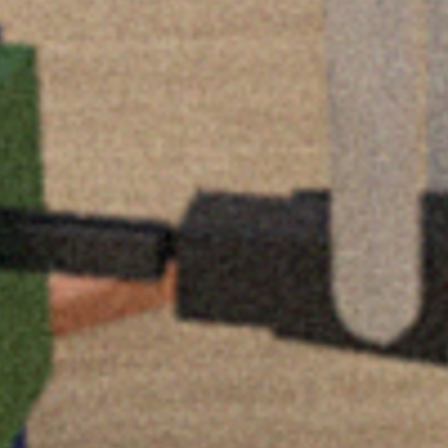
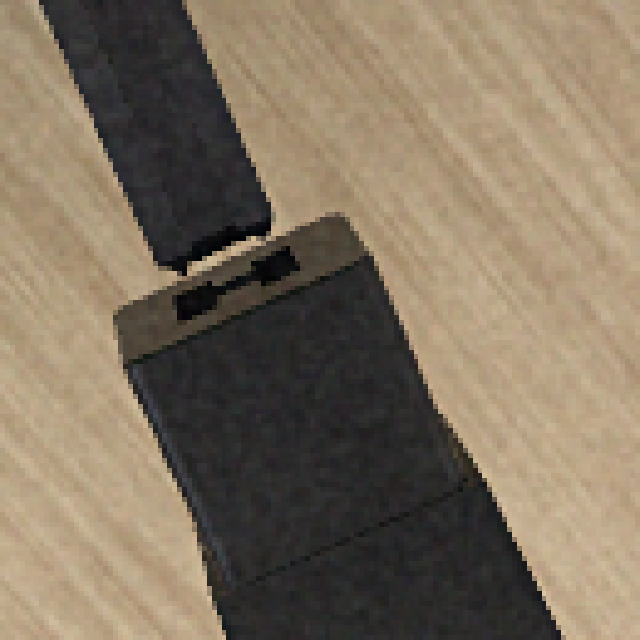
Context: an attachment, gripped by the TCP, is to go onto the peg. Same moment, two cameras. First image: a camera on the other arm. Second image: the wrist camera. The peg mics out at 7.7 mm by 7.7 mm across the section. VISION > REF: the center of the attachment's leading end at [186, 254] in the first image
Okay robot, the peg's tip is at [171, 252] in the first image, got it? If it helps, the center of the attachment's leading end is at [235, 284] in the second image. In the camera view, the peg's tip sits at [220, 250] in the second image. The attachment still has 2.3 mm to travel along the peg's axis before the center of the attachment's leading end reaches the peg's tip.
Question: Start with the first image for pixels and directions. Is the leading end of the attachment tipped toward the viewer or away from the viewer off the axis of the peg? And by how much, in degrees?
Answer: 0°
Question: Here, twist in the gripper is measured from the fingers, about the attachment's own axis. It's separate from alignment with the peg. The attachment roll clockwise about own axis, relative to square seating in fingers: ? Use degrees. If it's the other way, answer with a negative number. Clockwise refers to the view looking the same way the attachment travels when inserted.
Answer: +5
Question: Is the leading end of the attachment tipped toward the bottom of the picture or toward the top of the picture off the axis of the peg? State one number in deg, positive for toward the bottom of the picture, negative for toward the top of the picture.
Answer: 0
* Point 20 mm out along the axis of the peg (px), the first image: [297, 263]
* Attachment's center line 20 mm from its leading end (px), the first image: [311, 265]
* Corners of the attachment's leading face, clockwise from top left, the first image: [196, 186], [198, 276], [175, 324], [173, 230]
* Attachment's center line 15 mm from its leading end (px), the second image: [329, 496]
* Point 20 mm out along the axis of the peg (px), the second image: [344, 534]
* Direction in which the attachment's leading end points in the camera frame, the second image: [-0.40, -0.86, -0.32]
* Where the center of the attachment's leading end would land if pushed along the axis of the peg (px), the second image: [220, 250]
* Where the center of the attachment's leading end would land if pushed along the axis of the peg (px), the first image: [172, 252]
